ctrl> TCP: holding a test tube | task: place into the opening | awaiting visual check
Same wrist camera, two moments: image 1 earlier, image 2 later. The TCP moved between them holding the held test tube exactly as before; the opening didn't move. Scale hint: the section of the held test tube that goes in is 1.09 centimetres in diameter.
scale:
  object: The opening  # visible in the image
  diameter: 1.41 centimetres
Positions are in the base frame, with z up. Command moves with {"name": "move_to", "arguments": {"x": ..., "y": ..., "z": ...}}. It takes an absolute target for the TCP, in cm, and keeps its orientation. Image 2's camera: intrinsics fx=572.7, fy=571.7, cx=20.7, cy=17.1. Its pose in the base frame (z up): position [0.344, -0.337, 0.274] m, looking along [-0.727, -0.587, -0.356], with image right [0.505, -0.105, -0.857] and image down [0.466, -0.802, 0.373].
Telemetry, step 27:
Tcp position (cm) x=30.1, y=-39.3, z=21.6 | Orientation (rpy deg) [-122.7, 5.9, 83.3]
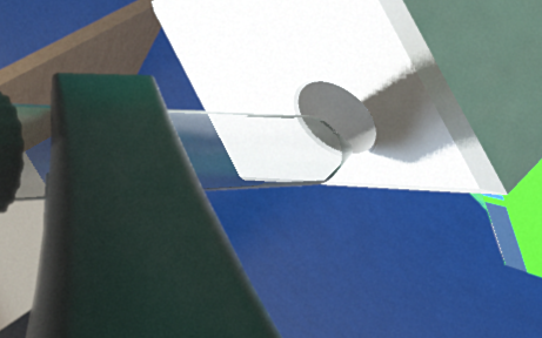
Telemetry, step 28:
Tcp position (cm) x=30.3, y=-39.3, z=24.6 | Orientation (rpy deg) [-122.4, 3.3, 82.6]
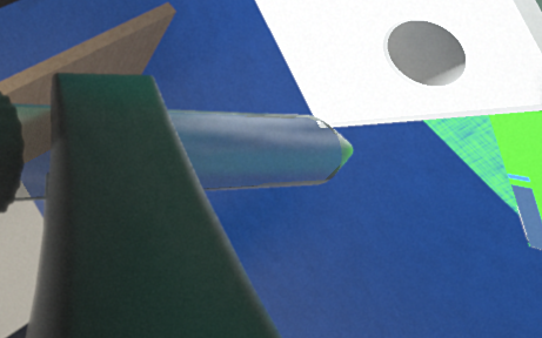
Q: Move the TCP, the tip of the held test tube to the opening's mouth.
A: {"name": "move_to", "arguments": {"x": 29.7, "y": -39.3, "z": 21.4}}
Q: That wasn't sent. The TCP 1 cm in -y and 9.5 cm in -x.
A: {"name": "move_to", "arguments": {"x": 20.8, "y": -40.3, "z": 24.6}}
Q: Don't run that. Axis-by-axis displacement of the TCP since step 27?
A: x=0.2, y=0.0, z=3.0
